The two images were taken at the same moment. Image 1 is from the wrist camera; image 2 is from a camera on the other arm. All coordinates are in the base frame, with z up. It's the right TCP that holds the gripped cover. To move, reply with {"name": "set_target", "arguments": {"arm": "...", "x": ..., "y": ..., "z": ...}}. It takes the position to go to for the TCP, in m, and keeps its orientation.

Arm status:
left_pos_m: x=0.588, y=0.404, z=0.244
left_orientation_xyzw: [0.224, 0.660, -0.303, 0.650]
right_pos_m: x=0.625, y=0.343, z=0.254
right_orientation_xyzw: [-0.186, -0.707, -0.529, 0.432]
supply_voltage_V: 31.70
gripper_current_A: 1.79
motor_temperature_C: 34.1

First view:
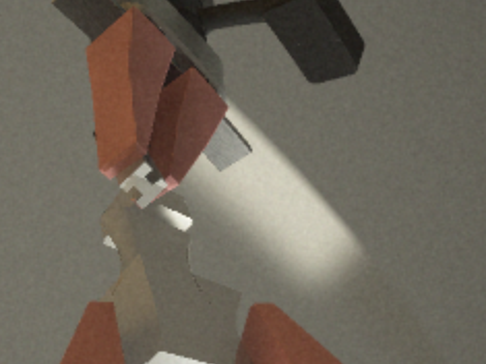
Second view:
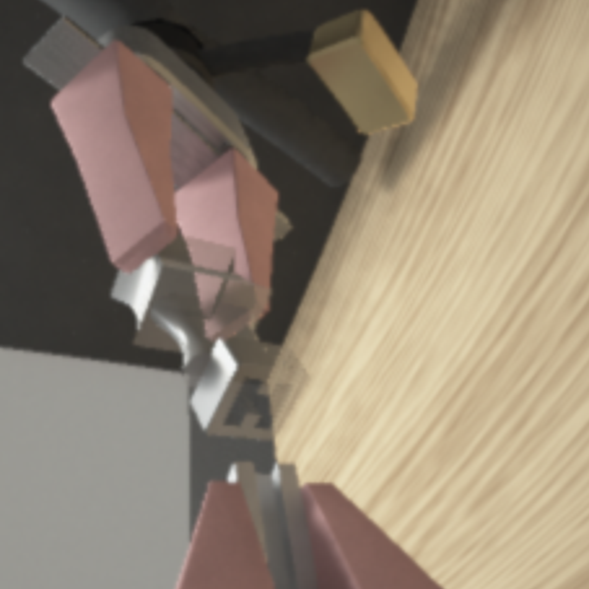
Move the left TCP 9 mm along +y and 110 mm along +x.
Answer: {"name": "set_target", "arguments": {"arm": "left", "x": 0.698, "y": 0.413, "z": 0.244}}
